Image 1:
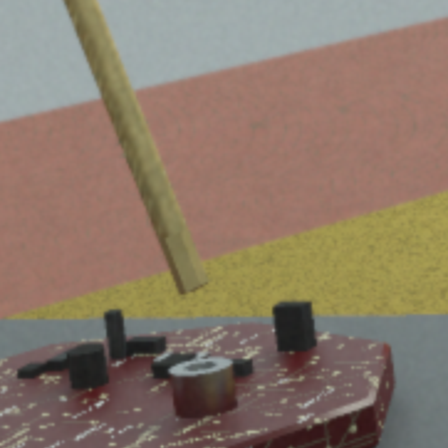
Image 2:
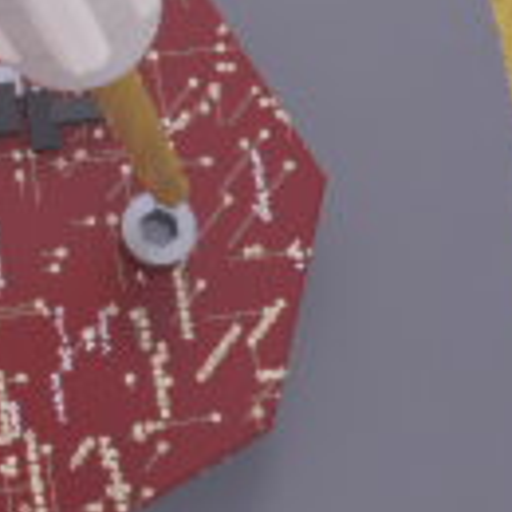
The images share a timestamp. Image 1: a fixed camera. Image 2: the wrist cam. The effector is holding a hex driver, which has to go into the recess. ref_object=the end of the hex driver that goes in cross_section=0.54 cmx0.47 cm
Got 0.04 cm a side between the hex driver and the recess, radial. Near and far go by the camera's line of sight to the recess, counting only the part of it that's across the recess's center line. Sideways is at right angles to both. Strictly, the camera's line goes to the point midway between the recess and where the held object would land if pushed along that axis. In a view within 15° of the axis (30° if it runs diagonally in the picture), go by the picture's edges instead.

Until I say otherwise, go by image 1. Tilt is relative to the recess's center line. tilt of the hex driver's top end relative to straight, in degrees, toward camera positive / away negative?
-8°
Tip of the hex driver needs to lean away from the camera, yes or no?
Yes
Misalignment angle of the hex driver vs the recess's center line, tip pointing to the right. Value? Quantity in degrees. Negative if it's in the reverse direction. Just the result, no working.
+14
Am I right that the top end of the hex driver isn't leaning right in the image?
Yes
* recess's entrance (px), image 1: (200,366)
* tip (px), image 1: (194,289)
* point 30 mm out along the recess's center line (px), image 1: (177,192)
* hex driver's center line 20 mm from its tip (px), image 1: (151,179)
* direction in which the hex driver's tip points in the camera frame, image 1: [0.37, 0.93, 0.01]
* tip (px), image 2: (170,192)
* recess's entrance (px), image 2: (159,227)
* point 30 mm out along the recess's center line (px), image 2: (193,163)
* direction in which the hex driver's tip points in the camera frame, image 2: [0.18, 0.15, 0.97]
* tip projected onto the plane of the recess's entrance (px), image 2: (157,218)
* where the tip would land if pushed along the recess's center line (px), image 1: (204,364)
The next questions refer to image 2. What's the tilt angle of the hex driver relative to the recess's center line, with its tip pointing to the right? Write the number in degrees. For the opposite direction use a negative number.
+12
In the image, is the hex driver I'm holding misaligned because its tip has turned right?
Yes
